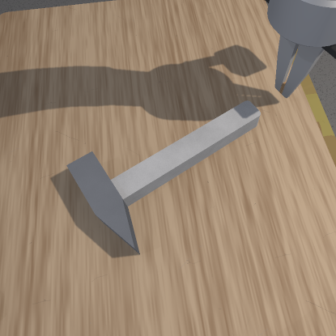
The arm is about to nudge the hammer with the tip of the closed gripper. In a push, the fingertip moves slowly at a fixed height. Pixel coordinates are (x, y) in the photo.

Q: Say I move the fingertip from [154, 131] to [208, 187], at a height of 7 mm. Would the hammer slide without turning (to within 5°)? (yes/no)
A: no
